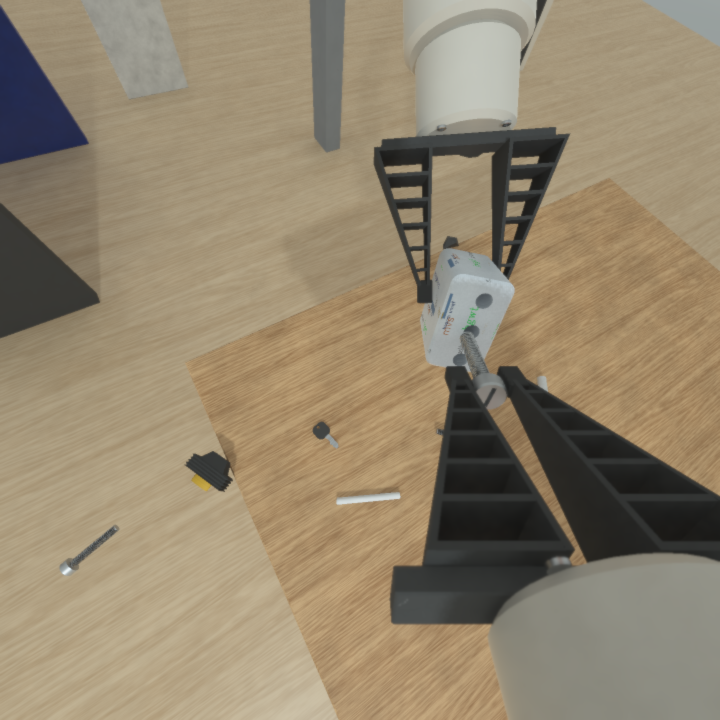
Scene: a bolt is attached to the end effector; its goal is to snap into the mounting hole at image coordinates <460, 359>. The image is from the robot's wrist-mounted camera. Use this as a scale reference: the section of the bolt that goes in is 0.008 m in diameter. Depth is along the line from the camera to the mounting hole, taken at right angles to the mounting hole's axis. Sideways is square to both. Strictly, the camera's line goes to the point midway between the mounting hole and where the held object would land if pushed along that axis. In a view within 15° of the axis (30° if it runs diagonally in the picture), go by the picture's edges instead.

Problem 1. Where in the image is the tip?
(466, 337)
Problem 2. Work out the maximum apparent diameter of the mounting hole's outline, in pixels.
15 px
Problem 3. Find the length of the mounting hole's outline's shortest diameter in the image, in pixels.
12 px
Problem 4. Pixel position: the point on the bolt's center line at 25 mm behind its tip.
(475, 361)
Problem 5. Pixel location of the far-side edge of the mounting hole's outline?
(462, 365)
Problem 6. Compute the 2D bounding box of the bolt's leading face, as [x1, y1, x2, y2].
[459, 331, 473, 343]
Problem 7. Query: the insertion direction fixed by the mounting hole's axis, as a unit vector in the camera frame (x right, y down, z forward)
[0.09, -0.54, 0.84]
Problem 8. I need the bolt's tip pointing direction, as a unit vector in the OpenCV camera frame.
[0.09, -0.54, 0.84]
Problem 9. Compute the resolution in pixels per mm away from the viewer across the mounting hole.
1.4
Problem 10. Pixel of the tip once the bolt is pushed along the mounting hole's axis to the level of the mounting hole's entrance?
(465, 334)
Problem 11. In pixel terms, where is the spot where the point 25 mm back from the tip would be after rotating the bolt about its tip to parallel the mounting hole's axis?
(475, 361)
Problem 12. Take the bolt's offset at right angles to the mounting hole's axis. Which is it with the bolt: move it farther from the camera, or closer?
Move it farther from the camera, 15.6 mm.
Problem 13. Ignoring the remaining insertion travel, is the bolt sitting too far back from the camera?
No.
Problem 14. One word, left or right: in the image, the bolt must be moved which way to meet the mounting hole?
left
